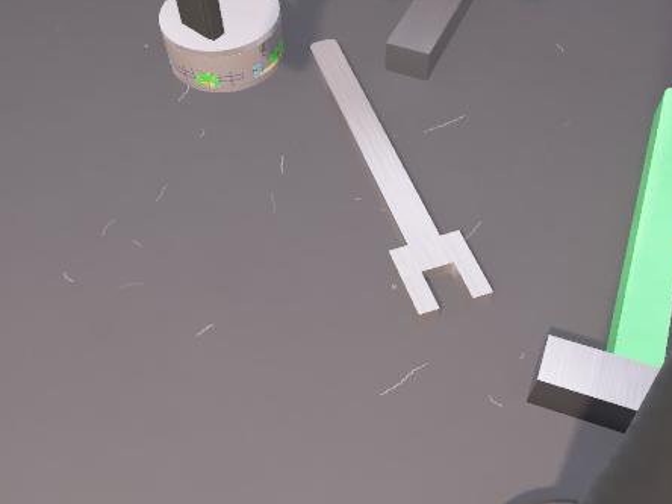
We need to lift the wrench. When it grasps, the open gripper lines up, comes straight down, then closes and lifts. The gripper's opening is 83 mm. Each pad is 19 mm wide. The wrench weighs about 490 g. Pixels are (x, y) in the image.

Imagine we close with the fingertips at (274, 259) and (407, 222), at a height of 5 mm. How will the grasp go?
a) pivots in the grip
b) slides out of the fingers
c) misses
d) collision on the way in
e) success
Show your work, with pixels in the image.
Way in: a finger hits the wrench at (402, 202).
Answer: d
